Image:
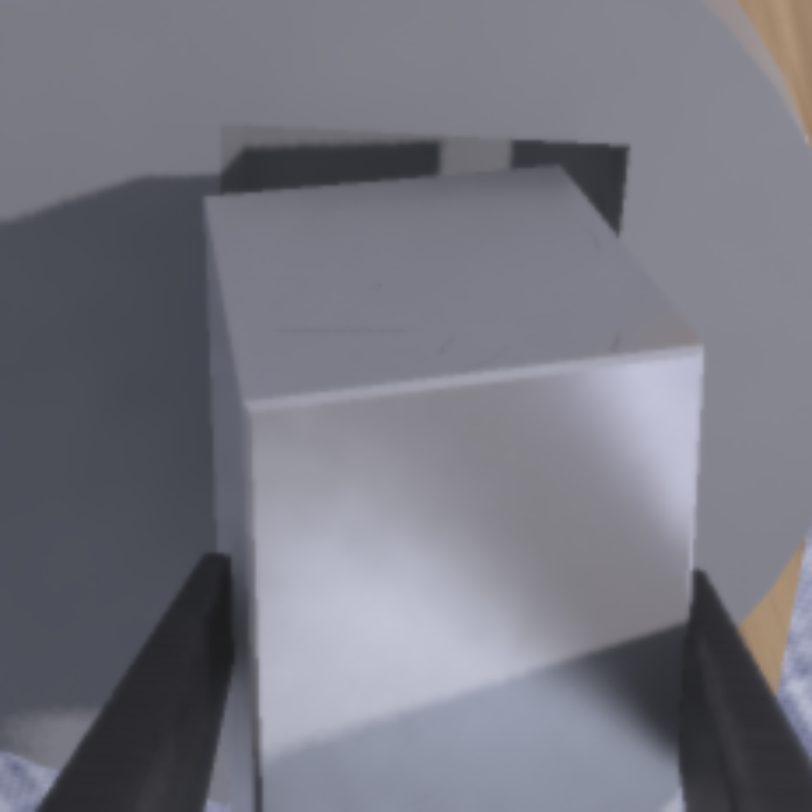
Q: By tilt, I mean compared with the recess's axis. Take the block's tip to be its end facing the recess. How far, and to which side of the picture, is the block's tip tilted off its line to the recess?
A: 14° to the left
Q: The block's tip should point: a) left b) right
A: b
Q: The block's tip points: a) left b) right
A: a
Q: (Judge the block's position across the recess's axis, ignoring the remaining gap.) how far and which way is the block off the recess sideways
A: 1.8 mm left
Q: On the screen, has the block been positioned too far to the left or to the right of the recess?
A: It has been positioned too far to the left.
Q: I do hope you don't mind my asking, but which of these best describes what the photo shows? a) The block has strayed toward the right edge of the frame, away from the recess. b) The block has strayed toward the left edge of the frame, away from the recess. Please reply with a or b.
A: b
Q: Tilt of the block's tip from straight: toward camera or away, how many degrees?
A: Away, 11°
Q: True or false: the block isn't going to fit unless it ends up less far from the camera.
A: False
